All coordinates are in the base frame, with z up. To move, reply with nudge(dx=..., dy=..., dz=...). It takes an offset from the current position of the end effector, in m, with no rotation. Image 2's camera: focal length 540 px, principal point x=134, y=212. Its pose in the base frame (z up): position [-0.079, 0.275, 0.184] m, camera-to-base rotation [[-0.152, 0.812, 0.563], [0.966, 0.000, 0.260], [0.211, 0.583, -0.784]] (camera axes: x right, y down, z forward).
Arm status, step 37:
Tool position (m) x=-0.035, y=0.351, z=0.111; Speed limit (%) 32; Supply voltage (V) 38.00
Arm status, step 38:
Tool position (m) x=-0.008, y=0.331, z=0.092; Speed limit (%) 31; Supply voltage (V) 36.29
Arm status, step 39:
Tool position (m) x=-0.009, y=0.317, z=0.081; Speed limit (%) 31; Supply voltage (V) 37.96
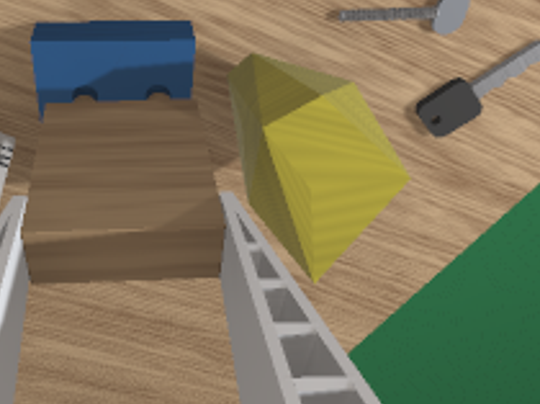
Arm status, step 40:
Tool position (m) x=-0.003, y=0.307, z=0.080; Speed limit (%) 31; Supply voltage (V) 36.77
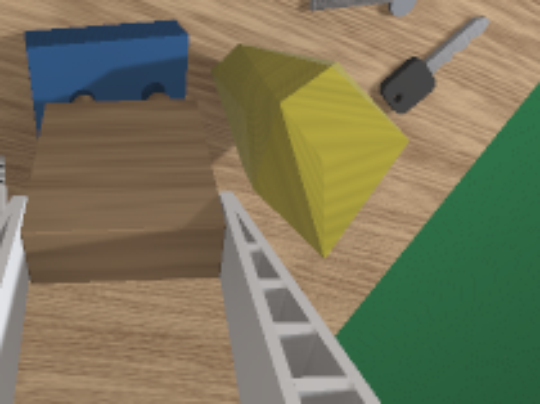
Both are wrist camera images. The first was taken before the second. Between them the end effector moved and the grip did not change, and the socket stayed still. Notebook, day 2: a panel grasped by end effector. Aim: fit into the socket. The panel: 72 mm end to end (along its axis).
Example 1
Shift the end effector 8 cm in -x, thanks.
nudge(dx=-0.080, dy=0.000, dz=0.000)
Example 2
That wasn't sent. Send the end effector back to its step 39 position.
nudge(dx=-0.006, dy=0.010, dz=0.001)
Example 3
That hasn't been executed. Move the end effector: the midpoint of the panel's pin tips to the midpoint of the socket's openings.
nudge(dx=0.000, dy=0.000, dz=-0.005)
